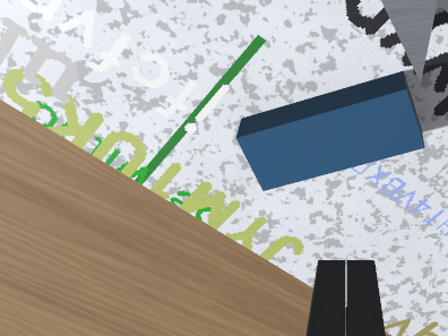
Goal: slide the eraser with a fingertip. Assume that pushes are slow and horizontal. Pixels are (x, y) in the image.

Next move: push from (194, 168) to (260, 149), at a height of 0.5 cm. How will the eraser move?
It slides along with almost no turn.
